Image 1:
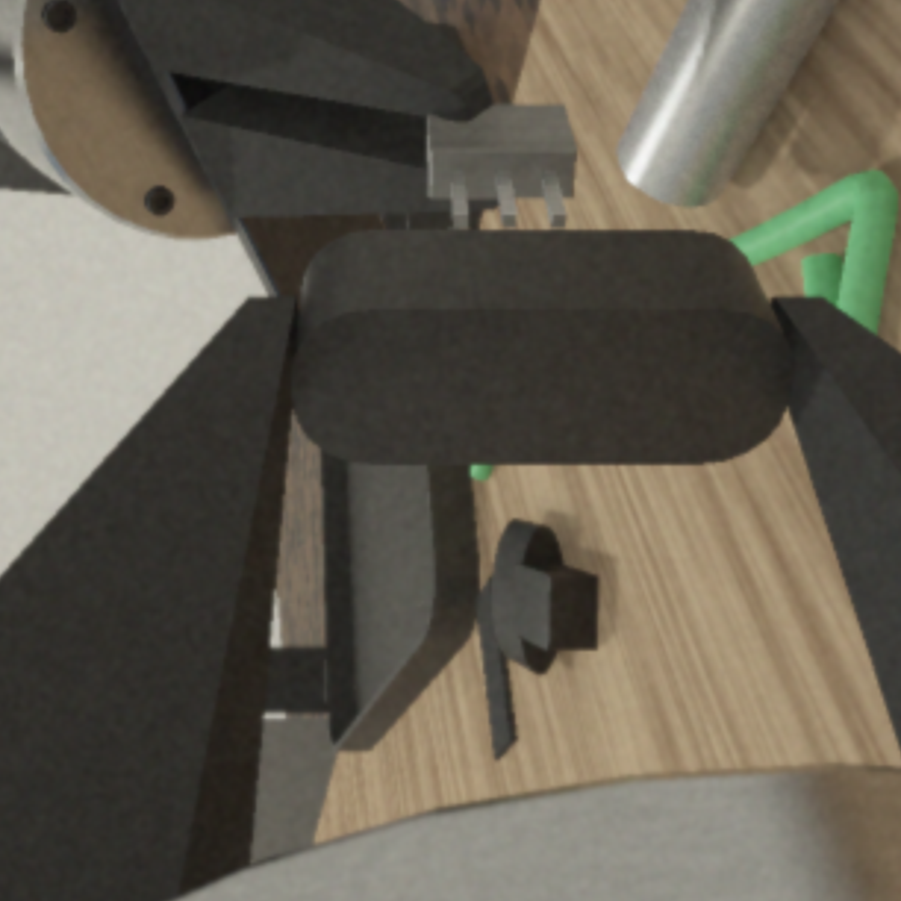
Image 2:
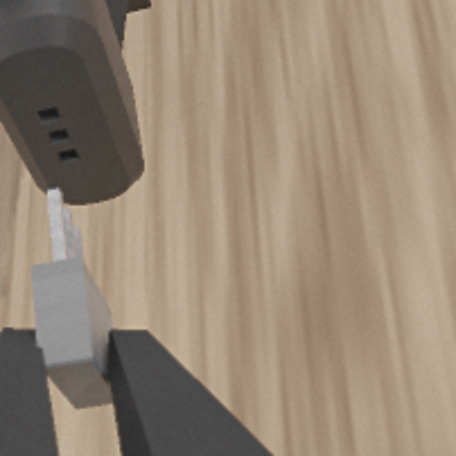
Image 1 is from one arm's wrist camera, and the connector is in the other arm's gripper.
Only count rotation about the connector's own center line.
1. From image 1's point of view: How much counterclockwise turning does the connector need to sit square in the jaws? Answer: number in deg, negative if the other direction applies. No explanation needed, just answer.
20
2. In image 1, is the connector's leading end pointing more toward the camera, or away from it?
Toward
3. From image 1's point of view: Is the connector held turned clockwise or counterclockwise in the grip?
Clockwise
